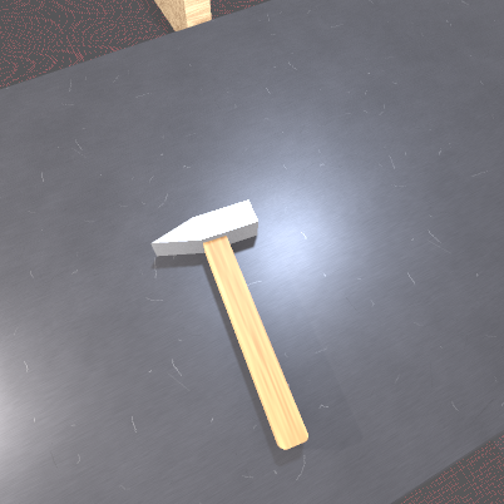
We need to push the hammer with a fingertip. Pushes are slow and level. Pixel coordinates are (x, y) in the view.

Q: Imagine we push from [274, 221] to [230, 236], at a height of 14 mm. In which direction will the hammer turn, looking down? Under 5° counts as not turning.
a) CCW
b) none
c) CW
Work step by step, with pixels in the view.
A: In the view, it goes mostly left.
The center of mass is at [217, 240].
The push's line passes through the center of mass.
Pushing left, through the center of mass, slides it with almost no turn.
Answer: b
